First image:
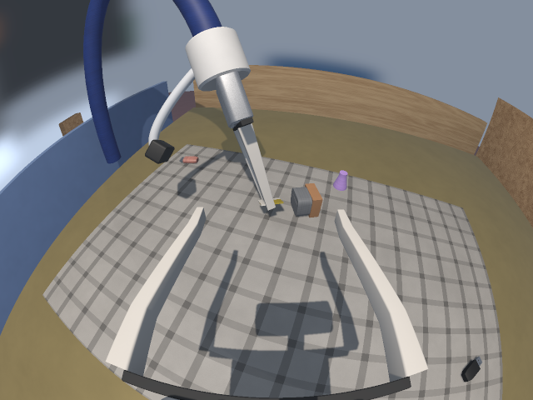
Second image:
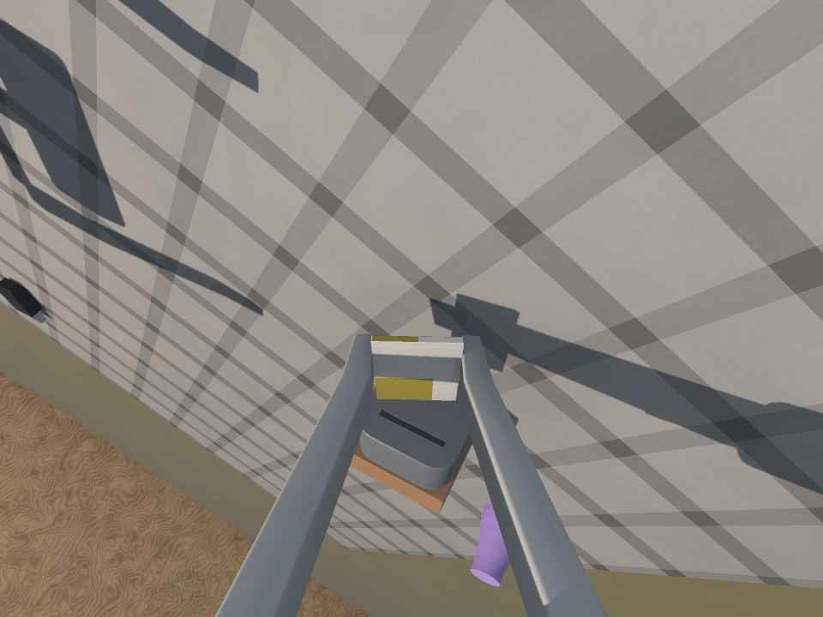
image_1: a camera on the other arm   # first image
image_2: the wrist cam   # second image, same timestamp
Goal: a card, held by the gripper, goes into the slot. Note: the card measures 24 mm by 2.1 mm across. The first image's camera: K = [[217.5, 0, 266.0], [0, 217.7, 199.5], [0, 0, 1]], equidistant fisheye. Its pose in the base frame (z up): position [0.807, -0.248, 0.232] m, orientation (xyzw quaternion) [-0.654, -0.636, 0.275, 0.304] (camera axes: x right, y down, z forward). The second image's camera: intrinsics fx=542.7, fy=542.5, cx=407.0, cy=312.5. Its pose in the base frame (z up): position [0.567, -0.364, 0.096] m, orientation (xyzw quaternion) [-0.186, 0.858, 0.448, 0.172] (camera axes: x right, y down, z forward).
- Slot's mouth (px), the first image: (294, 198)
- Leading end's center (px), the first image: (281, 200)
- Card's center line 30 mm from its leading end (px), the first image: (260, 202)
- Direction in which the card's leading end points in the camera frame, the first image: [0.97, -0.11, 0.20]
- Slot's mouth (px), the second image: (412, 427)
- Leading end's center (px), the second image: (416, 397)
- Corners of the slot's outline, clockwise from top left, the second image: (382, 408), (446, 441), (443, 447), (378, 414)
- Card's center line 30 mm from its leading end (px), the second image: (417, 343)
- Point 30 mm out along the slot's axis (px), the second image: (418, 384)
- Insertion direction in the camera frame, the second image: [-0.05, 0.59, 0.81]
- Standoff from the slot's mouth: 20 mm
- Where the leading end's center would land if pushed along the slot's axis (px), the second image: (412, 424)
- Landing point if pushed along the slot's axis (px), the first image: (294, 199)

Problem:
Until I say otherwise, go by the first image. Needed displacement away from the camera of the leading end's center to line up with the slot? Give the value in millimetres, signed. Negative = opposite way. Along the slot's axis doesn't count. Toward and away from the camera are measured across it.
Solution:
0

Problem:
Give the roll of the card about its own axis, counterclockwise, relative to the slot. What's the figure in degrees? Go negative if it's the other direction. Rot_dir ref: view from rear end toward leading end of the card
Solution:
+26

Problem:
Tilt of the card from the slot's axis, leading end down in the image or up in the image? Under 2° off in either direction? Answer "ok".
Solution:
ok

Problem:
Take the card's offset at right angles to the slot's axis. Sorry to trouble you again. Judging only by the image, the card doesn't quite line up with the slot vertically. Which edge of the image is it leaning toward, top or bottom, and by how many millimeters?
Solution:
Bottom, 1 mm

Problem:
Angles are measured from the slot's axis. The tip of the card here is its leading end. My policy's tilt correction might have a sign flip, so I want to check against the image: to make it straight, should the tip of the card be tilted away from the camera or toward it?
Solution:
The tip should be tilted toward the camera.
